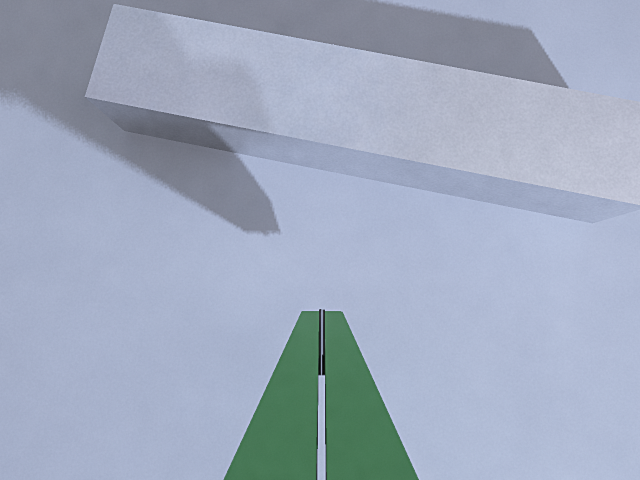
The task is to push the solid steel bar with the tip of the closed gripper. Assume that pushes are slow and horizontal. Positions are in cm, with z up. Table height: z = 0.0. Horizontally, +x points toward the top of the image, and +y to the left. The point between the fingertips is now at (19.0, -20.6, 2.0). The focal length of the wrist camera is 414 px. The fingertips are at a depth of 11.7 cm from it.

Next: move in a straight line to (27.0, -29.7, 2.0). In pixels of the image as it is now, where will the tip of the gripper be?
(617, 57)

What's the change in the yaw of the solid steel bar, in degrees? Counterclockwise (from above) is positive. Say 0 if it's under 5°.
25

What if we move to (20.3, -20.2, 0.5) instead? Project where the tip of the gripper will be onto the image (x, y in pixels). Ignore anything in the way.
(311, 278)

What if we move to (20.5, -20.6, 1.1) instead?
(321, 269)

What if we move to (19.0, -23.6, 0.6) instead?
(416, 316)

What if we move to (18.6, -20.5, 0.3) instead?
(319, 331)
